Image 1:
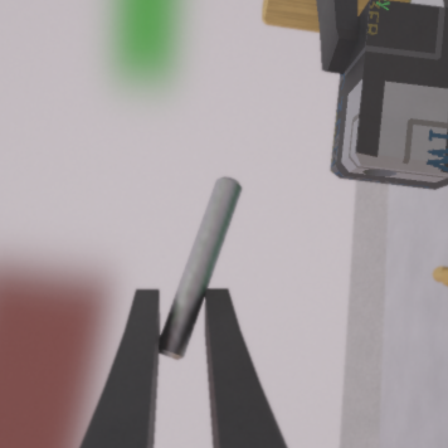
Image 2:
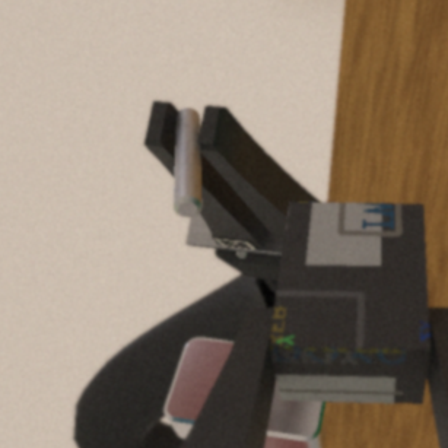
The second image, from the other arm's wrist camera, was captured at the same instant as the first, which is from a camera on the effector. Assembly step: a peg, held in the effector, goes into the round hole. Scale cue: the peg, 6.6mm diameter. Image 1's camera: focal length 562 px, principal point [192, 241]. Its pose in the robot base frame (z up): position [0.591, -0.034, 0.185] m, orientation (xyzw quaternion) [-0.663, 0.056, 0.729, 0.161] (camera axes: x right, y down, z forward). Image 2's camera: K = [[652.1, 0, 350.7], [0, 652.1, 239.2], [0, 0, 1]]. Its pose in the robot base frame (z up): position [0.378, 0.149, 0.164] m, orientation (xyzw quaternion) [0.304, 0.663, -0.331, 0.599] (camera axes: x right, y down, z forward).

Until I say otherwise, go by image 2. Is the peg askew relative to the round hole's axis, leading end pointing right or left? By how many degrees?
Right, 10 deg
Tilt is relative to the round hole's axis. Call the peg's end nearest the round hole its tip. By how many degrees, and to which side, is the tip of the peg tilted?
10° to the right
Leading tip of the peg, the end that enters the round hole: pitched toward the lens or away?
Toward the lens
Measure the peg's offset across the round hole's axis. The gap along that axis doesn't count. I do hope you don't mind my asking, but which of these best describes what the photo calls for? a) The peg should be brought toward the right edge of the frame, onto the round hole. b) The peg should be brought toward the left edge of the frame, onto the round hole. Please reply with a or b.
a
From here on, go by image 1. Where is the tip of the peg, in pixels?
[230, 180]
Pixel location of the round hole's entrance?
[379, 172]
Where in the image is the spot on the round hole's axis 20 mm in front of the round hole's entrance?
[371, 257]
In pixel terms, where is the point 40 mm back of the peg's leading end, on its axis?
[173, 341]
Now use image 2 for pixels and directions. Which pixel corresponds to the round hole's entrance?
[331, 237]
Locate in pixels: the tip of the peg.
[187, 209]
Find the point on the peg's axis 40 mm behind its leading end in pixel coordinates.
[188, 122]
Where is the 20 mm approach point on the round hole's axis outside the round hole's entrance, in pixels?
[336, 176]
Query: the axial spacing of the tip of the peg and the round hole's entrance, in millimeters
5 mm
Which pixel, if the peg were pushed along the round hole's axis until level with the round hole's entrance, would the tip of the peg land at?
[182, 227]
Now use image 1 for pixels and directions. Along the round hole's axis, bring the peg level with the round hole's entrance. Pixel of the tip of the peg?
[233, 158]
